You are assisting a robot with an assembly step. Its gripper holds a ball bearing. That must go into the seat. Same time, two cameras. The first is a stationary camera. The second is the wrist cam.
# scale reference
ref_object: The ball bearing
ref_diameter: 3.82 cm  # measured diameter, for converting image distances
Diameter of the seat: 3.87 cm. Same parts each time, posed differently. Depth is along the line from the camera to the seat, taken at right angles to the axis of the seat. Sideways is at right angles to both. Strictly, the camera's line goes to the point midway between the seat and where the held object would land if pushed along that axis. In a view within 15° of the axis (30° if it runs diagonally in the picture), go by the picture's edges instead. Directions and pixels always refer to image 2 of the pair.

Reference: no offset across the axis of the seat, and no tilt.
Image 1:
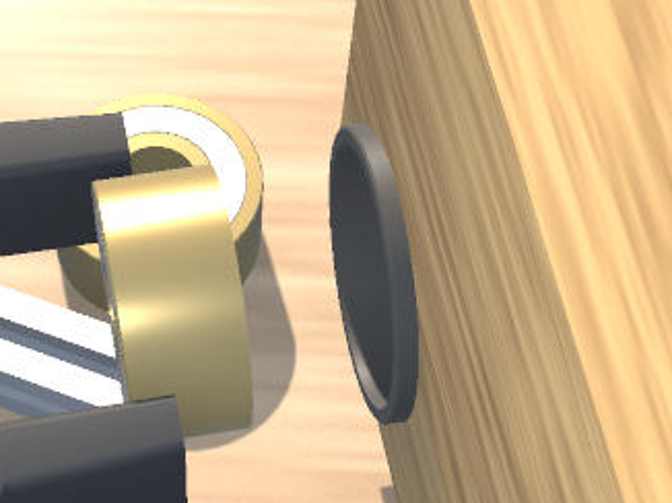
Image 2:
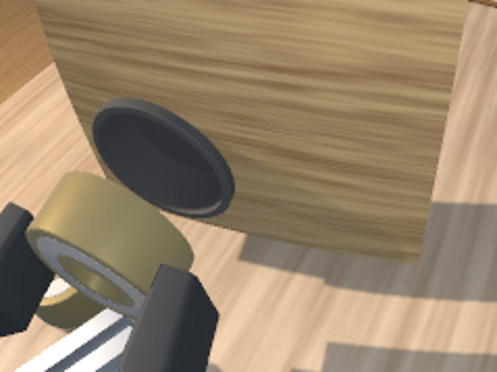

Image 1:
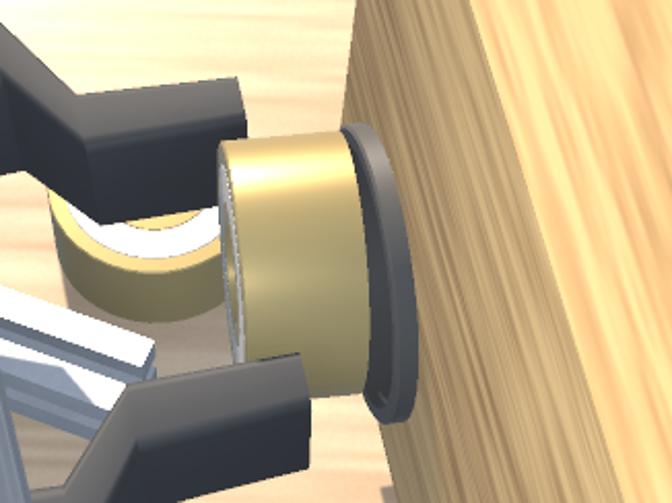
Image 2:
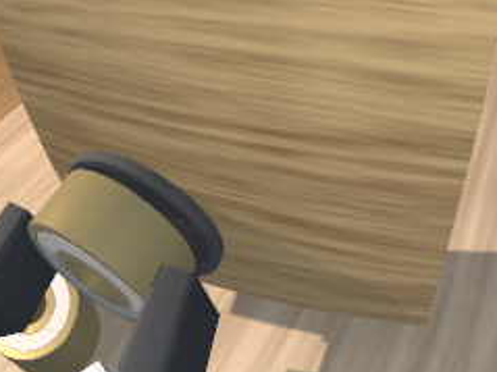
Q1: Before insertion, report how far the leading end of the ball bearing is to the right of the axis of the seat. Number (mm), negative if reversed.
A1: -2.1
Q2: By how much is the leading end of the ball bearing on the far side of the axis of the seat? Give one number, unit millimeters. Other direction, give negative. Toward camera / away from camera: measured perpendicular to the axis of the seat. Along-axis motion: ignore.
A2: +1.9
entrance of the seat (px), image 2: (138, 225)

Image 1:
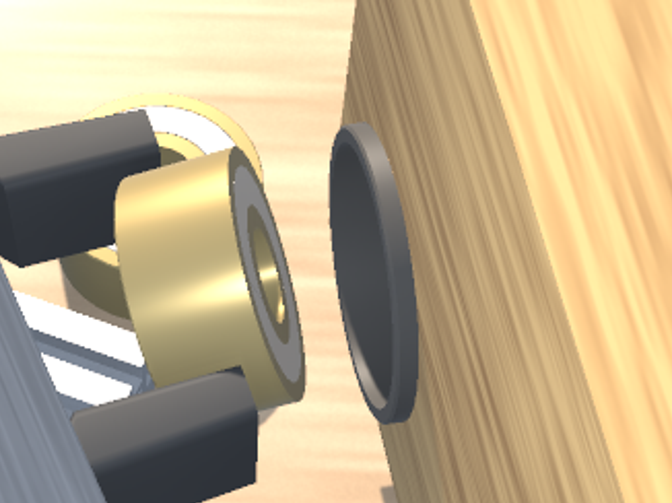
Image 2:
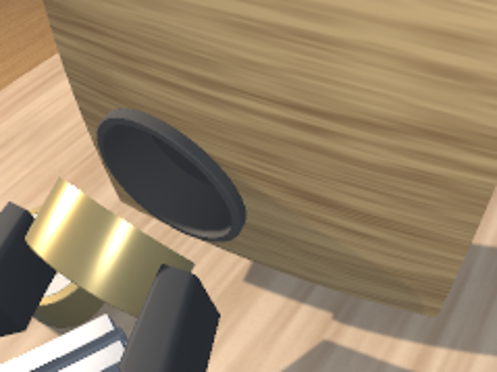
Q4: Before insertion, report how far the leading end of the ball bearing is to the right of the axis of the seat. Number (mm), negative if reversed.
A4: -2.2
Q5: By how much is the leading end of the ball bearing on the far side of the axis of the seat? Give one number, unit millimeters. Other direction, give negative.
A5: +3.6
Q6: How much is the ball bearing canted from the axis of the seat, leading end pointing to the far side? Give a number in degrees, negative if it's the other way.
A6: -17
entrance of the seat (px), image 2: (163, 186)

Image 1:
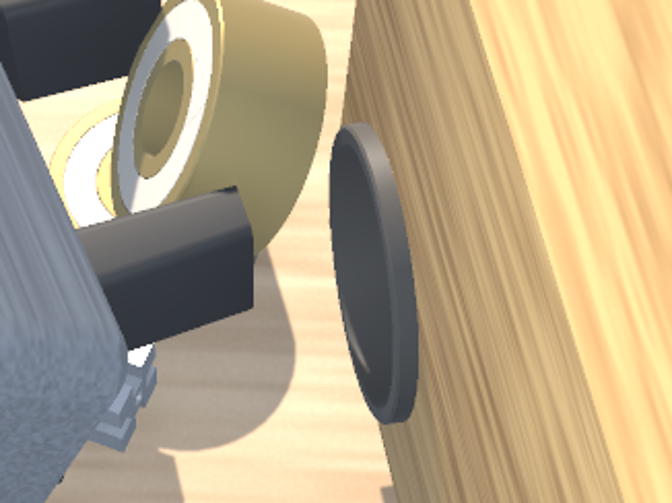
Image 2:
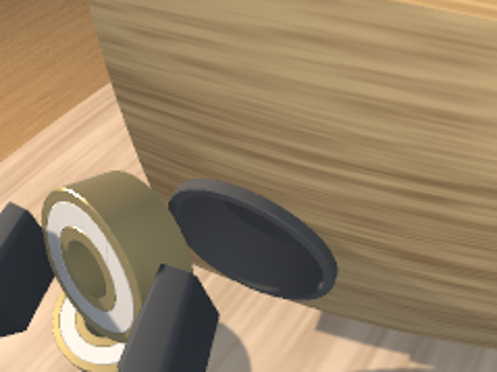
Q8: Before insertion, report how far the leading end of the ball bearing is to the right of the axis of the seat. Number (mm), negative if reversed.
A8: -23.3
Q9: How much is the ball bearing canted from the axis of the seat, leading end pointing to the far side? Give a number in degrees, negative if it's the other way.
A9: +21
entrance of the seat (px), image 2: (246, 252)
